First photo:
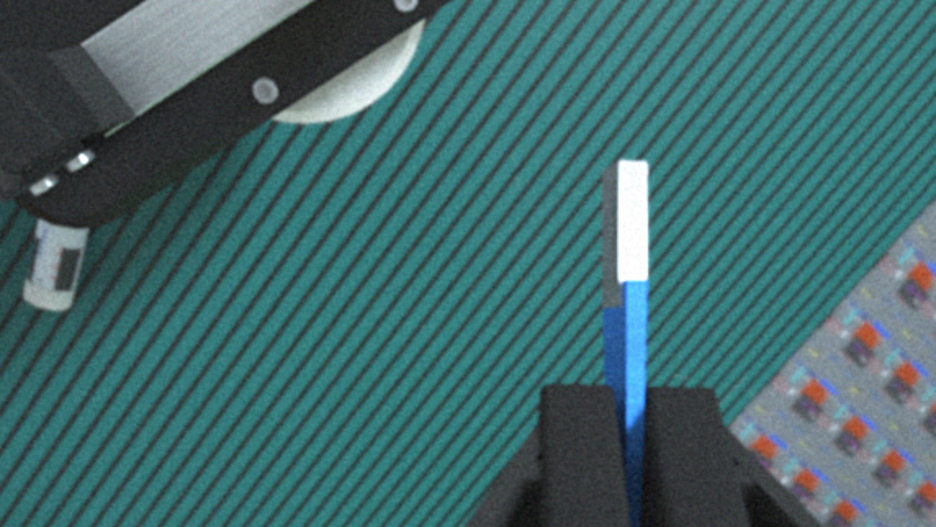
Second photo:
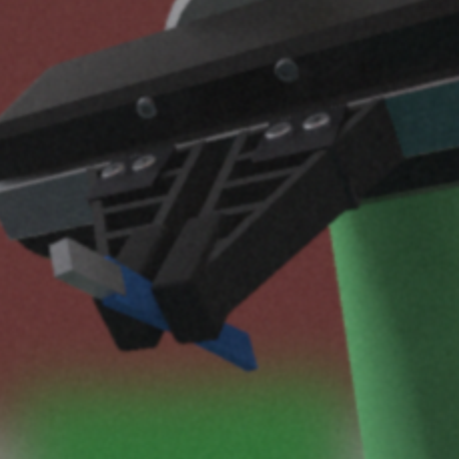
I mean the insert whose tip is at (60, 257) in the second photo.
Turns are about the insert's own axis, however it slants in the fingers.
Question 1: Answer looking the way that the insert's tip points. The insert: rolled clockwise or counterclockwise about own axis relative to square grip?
Clockwise

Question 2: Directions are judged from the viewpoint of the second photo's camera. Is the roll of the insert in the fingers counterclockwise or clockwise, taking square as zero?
Counterclockwise
